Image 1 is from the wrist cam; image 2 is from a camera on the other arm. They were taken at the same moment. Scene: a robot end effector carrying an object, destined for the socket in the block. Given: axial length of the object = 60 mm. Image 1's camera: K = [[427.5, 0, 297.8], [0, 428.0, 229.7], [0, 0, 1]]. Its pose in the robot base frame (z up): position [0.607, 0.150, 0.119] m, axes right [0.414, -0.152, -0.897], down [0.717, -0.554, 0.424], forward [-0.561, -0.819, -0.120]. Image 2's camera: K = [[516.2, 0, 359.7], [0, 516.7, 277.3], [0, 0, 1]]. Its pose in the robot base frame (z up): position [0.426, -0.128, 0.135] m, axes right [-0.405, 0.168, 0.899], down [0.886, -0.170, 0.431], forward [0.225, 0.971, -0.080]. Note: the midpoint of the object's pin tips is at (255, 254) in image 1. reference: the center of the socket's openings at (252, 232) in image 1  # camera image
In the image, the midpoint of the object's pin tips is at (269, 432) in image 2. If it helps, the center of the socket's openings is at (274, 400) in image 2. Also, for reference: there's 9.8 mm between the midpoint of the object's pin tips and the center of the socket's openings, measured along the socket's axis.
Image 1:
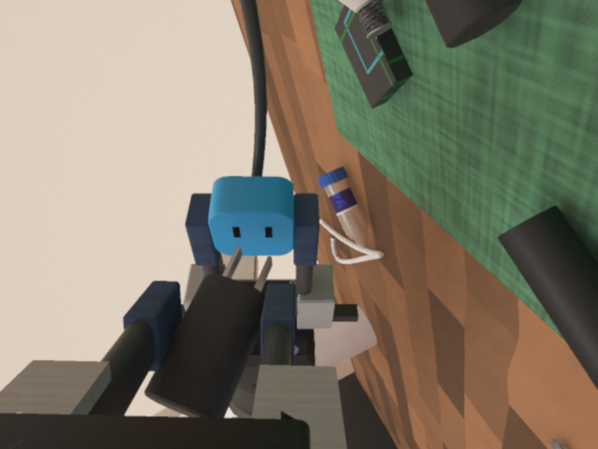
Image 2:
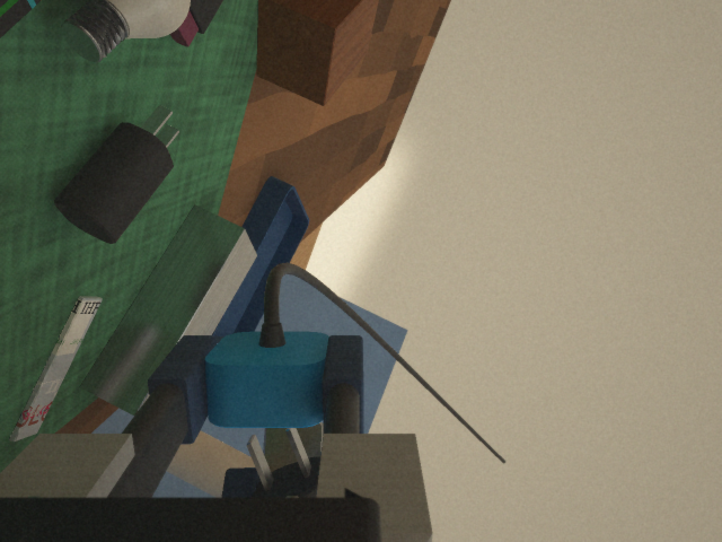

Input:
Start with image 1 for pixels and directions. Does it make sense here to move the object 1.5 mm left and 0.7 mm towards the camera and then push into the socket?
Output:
No. Tilt the object's rear end 20° right and 5° towards the camera, pivoting on its leading end. Then make that move, and guide it straight in.
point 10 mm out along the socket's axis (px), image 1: (251, 254)
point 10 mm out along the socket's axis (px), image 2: (275, 431)
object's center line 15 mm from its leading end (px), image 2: (287, 475)
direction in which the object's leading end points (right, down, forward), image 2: [-0.35, -0.93, -0.11]
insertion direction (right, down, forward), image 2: [0.00, -0.99, -0.17]
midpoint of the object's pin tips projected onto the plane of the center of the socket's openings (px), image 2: (268, 401)
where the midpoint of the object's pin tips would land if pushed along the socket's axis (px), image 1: (256, 233)
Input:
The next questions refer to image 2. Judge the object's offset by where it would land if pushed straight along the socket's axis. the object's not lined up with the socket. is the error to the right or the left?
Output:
to the left
